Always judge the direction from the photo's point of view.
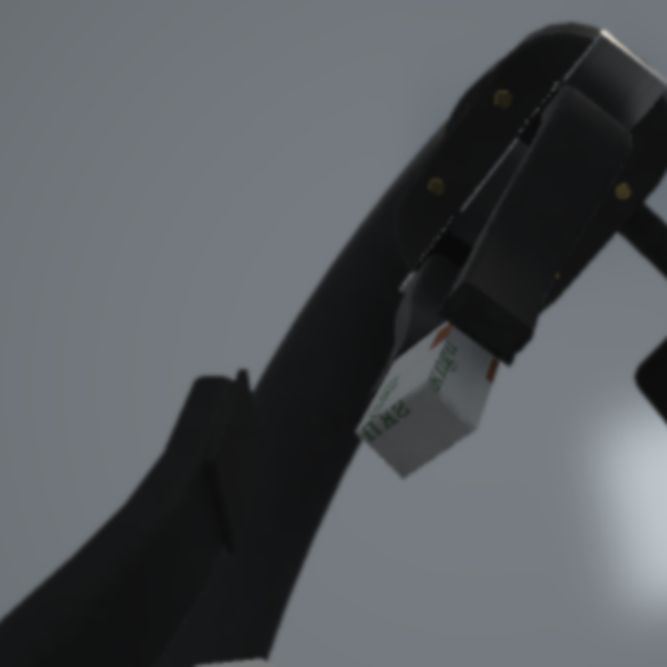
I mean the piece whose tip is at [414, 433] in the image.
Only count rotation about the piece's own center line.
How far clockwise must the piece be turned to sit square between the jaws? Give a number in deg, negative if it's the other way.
-12

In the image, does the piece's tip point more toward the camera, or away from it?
toward

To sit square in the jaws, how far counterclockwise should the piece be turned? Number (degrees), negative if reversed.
12
